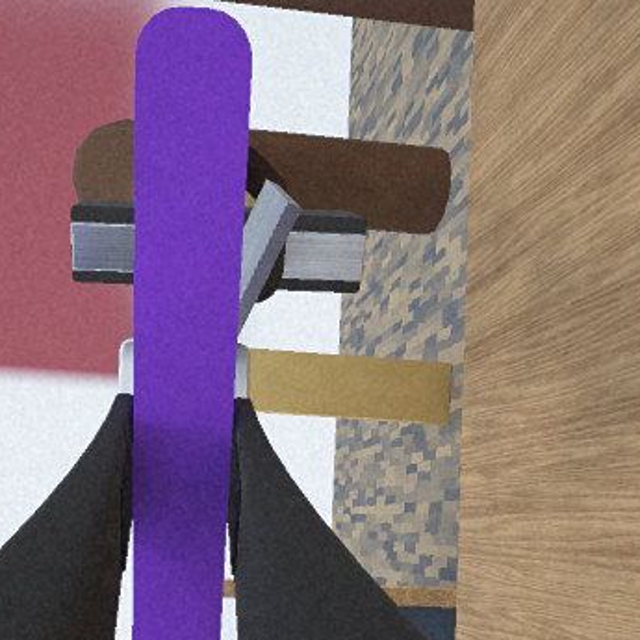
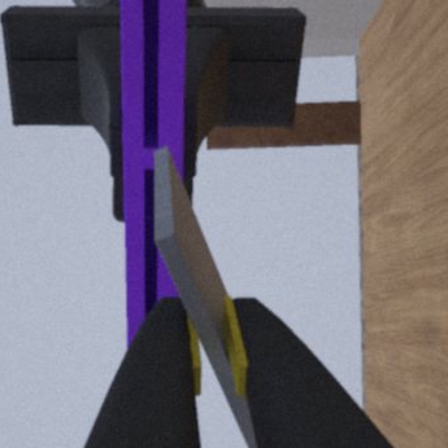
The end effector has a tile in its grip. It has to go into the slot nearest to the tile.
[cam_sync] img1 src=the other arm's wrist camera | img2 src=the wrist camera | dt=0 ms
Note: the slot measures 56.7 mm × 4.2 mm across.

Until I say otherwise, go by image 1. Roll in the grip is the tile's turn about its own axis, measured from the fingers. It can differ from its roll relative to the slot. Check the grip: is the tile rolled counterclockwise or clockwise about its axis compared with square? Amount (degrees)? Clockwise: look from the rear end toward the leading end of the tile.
23° counterclockwise

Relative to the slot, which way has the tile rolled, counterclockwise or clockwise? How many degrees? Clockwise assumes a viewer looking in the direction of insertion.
23° counterclockwise

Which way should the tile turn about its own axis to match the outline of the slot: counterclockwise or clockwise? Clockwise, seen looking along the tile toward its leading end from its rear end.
clockwise

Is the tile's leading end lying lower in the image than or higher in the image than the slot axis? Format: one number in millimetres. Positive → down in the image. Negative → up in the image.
15.8

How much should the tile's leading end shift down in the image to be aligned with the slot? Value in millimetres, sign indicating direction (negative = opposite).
-15.8

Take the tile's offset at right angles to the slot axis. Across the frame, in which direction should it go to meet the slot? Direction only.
left

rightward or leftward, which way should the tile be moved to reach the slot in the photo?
leftward
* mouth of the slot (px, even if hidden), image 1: (184, 267)
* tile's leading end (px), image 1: (240, 317)
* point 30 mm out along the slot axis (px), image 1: (185, 247)
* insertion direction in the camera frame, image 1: [0.03, 0.38, -0.92]
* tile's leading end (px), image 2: (200, 245)
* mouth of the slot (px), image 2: (150, 258)
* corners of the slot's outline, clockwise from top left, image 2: (143, 169), (158, 169), (157, 337), (144, 337)
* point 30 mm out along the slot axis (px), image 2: (150, 300)
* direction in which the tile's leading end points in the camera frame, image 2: [-0.01, -0.48, 0.88]
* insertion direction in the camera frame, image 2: [-0.01, -0.45, 0.89]
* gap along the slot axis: 27.7 mm
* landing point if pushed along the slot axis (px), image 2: (195, 212)
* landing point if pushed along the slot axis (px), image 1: (247, 345)
